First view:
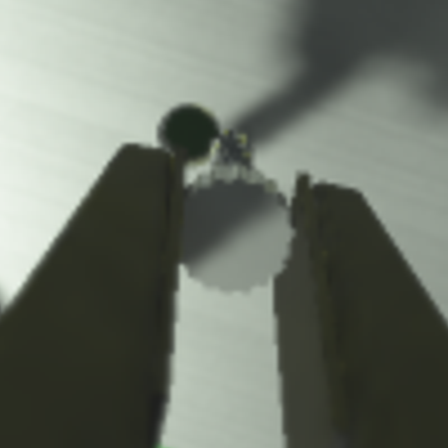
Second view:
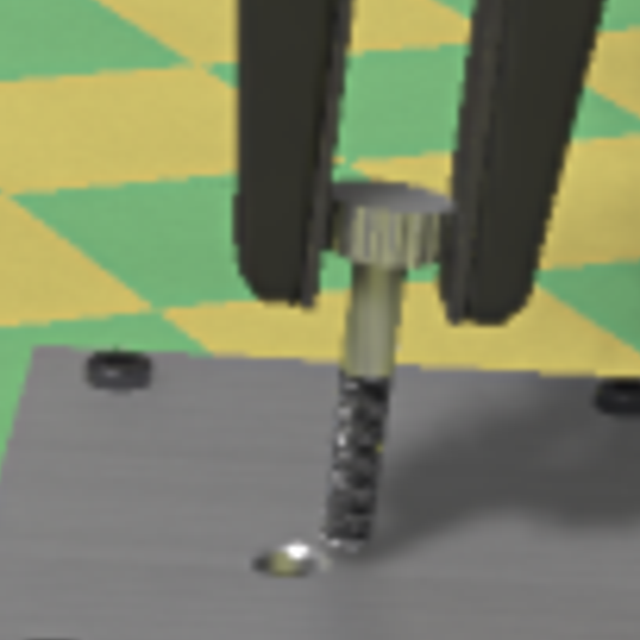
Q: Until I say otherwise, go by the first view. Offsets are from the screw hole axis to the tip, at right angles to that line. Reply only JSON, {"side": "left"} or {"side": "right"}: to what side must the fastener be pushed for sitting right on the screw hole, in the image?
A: {"side": "left"}
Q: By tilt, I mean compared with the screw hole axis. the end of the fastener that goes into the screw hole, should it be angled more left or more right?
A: right
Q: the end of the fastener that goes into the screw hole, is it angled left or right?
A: left
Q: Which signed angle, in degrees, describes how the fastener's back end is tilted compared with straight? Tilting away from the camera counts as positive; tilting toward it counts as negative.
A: -3°
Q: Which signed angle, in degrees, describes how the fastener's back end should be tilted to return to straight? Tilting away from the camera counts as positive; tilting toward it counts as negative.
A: +3°
